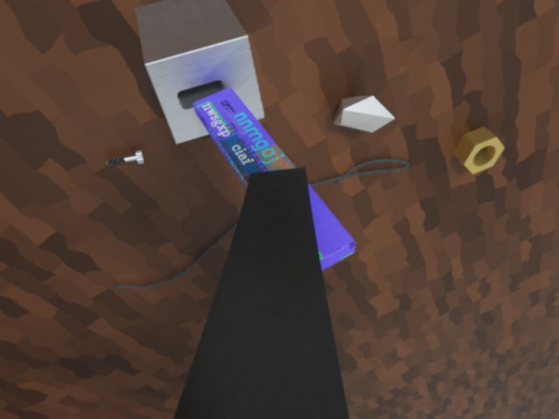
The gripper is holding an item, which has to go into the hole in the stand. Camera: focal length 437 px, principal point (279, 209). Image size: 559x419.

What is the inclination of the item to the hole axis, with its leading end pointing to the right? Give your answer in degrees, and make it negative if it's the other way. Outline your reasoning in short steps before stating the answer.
Leading end at (213, 100)
50 mm back along its center line: (282, 194)
If it were straight, that would be at (246, 187)
The difference has a component of 32.9 px to the right
At about 3.54 px/mm, that's 32.9 / 3.54 = 9.3 mm
Its rear end leans asin(9.3 / 50) = 11° that way, so its leading end points to the left
Final answer: -11

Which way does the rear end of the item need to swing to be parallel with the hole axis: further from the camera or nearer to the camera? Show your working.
Leading end at (213, 100)
50 mm back along its center line: (282, 194)
If it were straight, that would be at (246, 187)
The difference has a component of 21.9 px further from the camera
At about 2.63 px/mm, that's 21.9 / 2.63 = 8.3 mm
Its rear end leans asin(8.3 / 50) = 10° that way, so its leading end points nearer to the camera
Final answer: Nearer

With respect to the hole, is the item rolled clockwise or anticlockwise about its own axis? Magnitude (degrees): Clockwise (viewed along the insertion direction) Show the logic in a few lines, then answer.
Across its leading end, its midline runs from (194, 109) to (232, 92)
Matched to the hole, that would run from (194, 109) to (232, 92)
So it's rolled about 0°
Final answer: 0 degrees

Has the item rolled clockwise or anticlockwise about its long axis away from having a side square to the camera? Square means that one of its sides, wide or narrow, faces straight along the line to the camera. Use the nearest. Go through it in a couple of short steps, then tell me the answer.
Across its leading end, its midline runs from (194, 109) to (232, 92)
Square to the camera, that would run from (196, 113) to (230, 87)
So it's rolled about 17° clockwise
Final answer: Clockwise

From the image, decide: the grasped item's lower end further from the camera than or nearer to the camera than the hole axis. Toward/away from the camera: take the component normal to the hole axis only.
Further

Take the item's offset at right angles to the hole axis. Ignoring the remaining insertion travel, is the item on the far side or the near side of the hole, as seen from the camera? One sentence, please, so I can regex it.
It is on the far side.

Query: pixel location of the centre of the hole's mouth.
(202, 95)

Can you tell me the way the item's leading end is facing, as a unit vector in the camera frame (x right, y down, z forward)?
[-0.48, -0.68, 0.55]

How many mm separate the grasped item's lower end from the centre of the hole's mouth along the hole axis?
4.2 mm

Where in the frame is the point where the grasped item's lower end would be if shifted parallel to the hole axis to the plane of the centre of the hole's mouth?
(211, 95)

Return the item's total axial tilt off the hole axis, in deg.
14
